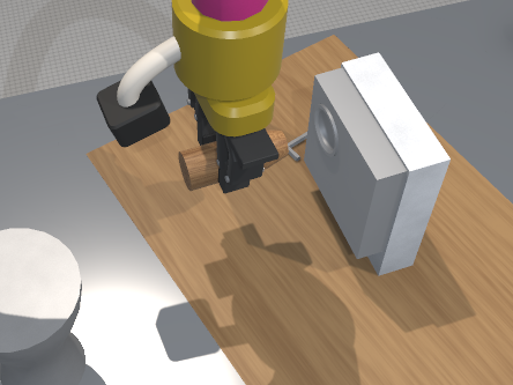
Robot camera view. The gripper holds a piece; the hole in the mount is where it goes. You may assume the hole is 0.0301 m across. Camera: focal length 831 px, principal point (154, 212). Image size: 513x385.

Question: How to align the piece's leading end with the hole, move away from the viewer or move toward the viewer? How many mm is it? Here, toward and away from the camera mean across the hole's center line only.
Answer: Unclear from this view: probably between 6 mm toward and 4 mm away. I'd look again from closer, or from another side.
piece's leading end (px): (283, 143)
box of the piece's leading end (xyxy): [278, 130, 288, 155]
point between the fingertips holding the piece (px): (222, 162)
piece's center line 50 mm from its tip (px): (217, 161)
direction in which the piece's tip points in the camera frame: [0.95, -0.28, 0.12]
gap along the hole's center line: 32 mm
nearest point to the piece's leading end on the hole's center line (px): (283, 142)
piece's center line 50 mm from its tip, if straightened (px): (217, 161)
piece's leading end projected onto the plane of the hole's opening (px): (324, 131)
